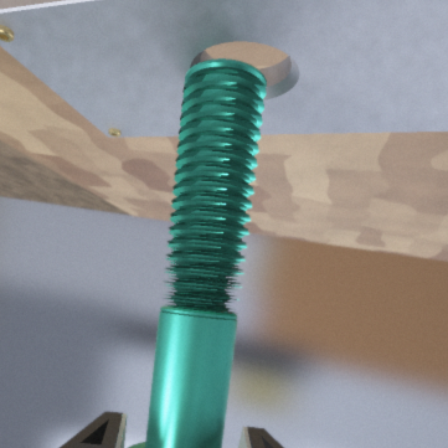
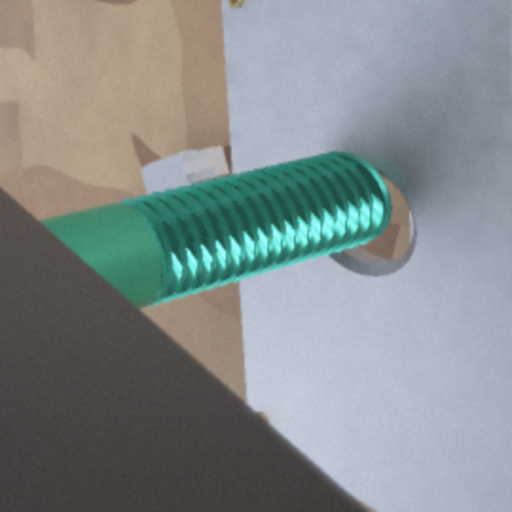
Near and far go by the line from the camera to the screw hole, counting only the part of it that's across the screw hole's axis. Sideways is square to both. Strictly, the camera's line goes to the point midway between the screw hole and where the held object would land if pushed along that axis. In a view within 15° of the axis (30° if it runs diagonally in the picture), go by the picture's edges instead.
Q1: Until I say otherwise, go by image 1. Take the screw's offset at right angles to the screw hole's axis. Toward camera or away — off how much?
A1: 2.2 mm away from the camera.
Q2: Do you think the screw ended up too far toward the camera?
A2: No
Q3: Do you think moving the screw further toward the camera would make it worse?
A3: No
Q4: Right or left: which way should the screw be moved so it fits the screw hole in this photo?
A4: right
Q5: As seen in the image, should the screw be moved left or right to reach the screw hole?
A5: Right
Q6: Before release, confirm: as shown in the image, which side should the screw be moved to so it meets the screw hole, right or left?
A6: Right
